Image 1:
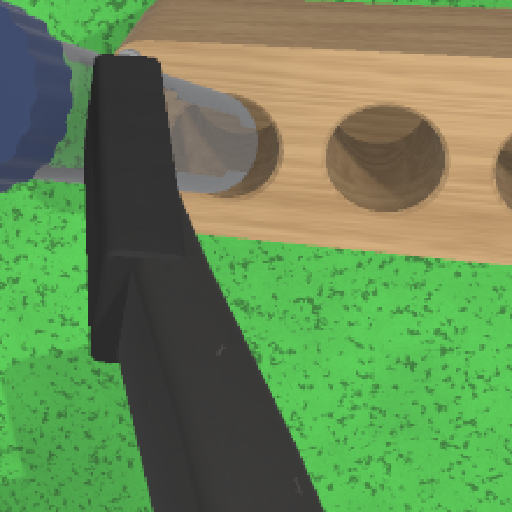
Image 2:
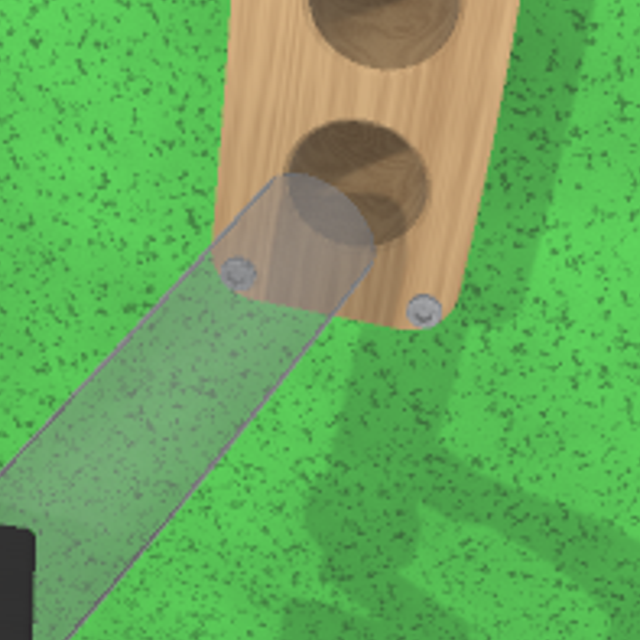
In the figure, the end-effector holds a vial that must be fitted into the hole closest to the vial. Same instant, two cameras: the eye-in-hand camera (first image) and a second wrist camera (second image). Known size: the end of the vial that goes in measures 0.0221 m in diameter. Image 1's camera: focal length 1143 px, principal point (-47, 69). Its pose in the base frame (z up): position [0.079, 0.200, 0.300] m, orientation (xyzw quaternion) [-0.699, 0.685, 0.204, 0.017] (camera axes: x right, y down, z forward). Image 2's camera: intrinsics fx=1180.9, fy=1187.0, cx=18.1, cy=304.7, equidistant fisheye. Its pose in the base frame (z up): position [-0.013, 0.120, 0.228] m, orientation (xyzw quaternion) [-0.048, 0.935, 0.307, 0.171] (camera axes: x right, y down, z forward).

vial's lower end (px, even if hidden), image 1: (208, 141)
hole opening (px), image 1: (223, 148)
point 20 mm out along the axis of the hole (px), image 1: (214, 179)
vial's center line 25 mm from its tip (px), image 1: (167, 133)
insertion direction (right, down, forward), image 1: [0.31, -0.26, 0.92]
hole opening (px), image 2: (356, 188)
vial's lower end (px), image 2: (319, 225)
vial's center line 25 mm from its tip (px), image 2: (236, 323)
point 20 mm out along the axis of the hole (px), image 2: (341, 250)
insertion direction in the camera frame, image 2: [0.35, -0.56, 0.75]
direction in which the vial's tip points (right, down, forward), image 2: [0.64, -0.63, 0.44]
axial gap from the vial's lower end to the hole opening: 1.03 cm
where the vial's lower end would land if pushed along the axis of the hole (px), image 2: (327, 195)
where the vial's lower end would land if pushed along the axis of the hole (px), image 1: (213, 127)
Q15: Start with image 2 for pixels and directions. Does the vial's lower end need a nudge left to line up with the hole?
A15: no
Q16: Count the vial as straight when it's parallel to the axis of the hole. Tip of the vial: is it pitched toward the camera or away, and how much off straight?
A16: Toward, 16°
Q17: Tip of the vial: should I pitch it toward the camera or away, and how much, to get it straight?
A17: Away, 16°
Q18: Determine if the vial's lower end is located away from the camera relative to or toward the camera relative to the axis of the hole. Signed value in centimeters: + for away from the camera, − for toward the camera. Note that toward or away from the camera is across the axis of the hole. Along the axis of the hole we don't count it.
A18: 0.27
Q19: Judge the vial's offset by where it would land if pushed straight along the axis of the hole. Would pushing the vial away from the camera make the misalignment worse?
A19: Yes
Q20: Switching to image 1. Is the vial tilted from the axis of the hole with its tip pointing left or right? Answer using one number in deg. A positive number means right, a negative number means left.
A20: 18
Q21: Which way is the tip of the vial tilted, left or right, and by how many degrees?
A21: Right, 18 degrees
